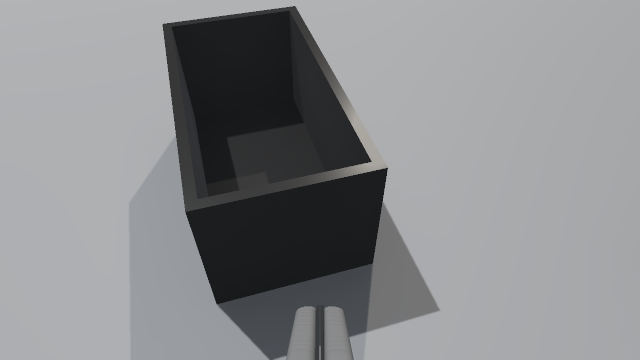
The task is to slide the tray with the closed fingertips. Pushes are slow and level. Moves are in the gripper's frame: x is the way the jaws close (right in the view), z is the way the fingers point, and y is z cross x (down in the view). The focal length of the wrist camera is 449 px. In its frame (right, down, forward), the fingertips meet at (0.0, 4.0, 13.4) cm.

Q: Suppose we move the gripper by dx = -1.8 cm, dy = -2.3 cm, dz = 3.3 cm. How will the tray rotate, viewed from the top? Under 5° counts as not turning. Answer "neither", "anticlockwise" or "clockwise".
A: neither
